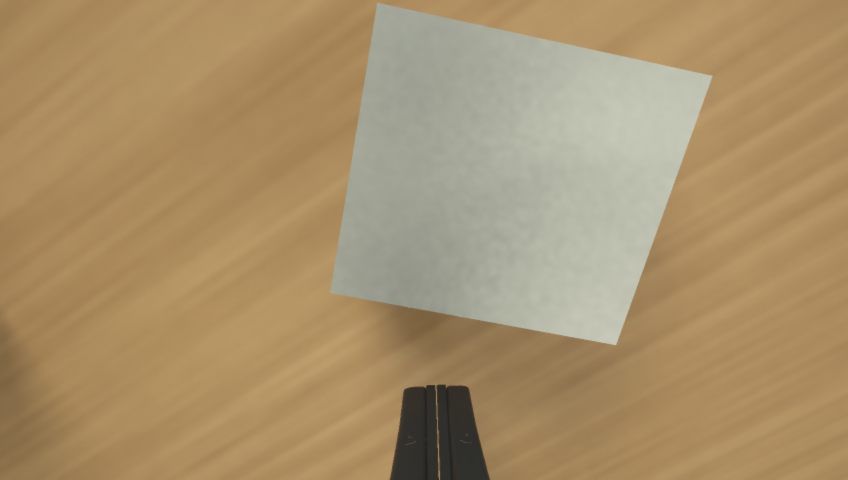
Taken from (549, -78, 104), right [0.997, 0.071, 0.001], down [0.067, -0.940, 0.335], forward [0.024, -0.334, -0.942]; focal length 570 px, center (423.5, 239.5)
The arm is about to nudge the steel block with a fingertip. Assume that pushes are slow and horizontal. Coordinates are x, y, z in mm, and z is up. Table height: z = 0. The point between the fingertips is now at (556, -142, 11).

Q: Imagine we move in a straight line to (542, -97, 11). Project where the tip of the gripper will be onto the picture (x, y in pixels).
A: (369, 159)

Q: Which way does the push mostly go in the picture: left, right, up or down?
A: up

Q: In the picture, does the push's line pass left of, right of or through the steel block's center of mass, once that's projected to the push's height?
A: Left of it

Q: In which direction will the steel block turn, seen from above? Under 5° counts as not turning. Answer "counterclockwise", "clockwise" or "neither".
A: clockwise

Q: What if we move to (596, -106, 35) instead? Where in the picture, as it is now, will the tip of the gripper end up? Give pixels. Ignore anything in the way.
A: (756, 287)
